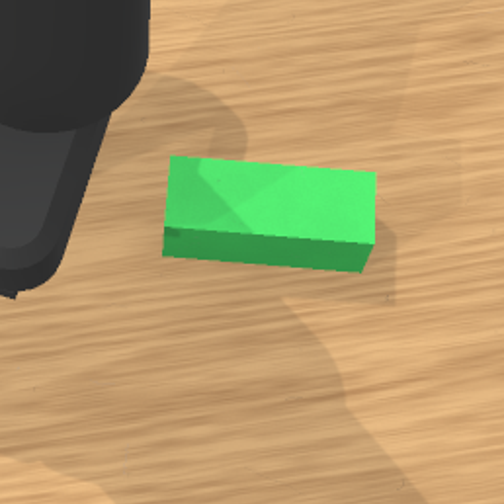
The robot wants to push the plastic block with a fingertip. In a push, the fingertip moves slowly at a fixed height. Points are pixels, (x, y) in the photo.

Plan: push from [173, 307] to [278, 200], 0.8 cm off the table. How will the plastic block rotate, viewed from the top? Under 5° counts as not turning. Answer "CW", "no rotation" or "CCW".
CW
